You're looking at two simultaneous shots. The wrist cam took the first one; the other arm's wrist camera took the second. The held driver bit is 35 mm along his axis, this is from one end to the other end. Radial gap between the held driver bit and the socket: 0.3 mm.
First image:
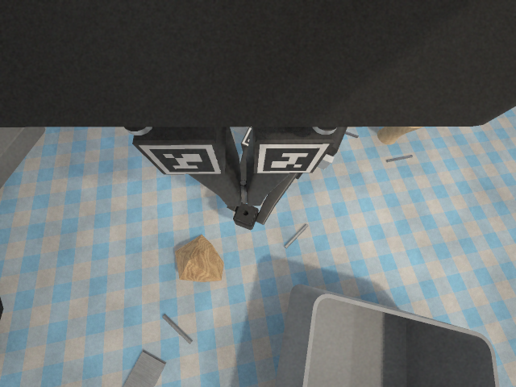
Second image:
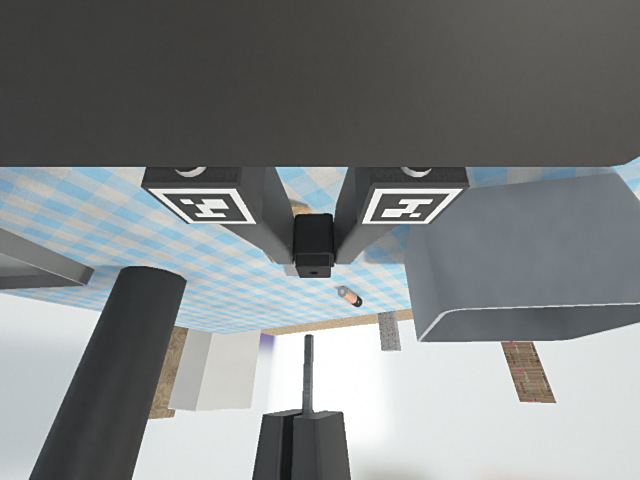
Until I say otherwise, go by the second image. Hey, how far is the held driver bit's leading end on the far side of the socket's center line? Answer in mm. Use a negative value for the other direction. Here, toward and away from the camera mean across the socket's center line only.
-2.2
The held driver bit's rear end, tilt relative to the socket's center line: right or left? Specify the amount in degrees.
0°
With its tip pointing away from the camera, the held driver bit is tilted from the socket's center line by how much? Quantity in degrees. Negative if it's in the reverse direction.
1
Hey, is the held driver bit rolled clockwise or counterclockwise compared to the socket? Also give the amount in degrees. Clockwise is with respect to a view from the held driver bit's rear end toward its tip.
Can't tell exactly from this view: somewhere between 8° clockwise and 39° counterclockwise. I'd look again from closer, or from another side.
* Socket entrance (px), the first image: [245, 213]
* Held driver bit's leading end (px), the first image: [244, 201]
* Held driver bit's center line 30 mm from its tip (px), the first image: [243, 186]
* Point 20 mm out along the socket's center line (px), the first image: [245, 207]
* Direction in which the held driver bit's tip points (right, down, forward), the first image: [-0.04, 0.30, 0.95]
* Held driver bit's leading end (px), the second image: [309, 334]
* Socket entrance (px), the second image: [313, 272]
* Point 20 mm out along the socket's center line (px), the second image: [312, 323]
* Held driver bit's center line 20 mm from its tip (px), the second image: [307, 400]
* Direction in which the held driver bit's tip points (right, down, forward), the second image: [0.01, -0.88, 0.48]
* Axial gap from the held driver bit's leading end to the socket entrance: 24.4 mm
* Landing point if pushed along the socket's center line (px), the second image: [311, 271]
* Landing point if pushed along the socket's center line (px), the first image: [245, 209]
